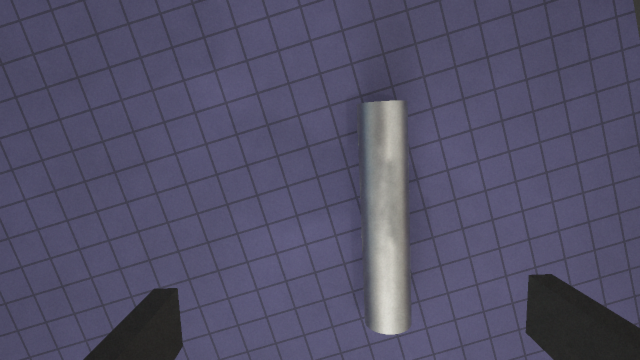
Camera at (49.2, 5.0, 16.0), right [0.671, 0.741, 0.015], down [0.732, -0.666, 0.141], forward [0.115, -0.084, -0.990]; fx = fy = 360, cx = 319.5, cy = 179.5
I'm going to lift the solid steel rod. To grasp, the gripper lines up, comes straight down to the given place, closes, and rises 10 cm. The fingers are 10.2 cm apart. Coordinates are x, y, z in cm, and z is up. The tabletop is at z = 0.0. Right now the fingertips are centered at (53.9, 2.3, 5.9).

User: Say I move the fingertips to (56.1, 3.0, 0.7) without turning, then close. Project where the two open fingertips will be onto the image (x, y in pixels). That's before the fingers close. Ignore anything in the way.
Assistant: (270, 279) and (498, 270)

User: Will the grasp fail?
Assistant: No

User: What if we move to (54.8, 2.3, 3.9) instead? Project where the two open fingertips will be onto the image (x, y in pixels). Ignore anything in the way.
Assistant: (220, 303) and (507, 293)

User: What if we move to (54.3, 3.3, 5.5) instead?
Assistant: (219, 295) and (549, 282)
